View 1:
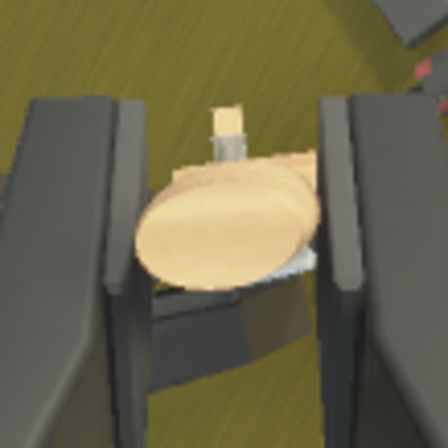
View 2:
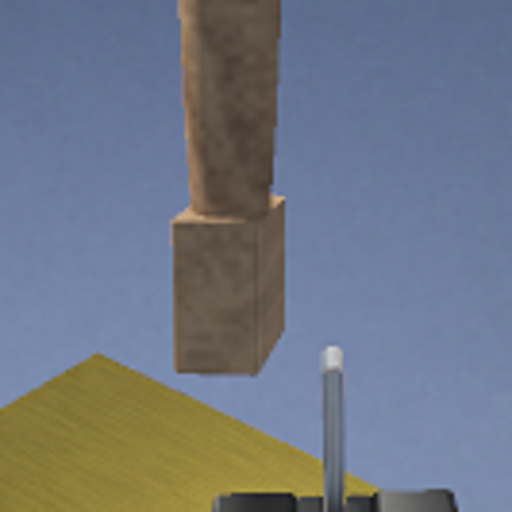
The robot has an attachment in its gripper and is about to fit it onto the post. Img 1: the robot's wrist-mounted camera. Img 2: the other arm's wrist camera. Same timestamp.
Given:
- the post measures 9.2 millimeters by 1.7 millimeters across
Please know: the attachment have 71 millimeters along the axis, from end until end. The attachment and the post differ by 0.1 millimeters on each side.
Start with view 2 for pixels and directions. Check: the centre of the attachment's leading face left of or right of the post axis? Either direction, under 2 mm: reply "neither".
Left
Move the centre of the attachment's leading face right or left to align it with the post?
Right
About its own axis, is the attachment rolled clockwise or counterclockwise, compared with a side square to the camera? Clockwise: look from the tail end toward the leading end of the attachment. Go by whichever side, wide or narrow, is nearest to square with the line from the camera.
Clockwise
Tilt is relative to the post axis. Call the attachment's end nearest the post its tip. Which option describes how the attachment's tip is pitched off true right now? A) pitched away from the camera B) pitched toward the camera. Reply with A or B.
A
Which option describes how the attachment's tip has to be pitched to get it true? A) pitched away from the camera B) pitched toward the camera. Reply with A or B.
B
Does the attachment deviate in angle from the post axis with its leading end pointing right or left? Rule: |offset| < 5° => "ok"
ok
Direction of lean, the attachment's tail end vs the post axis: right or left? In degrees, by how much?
Right, 1°
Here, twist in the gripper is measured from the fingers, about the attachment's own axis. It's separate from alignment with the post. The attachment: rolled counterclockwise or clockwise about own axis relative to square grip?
Counterclockwise
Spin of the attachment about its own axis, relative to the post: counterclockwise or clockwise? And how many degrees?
Clockwise, 6°
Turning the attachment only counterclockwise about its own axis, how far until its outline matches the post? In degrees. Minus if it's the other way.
6
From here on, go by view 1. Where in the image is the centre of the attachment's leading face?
(252, 192)
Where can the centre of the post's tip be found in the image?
(274, 269)
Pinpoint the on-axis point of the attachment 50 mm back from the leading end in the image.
(232, 218)
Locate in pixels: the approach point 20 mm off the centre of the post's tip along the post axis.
(280, 280)
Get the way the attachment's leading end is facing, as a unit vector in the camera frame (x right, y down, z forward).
[0.03, 0.17, 0.98]
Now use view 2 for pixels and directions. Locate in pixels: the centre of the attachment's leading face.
(231, 352)
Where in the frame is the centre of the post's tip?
(332, 356)
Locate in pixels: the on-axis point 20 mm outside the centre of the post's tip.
(328, 105)
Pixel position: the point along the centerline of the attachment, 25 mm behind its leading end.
(230, 35)
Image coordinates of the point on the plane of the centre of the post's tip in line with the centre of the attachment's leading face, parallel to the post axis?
(231, 359)
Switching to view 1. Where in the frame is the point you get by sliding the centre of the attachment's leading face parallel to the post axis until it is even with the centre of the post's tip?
(252, 192)
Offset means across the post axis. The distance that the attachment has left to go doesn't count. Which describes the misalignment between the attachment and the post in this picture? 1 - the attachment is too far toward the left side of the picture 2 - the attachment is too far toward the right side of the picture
1
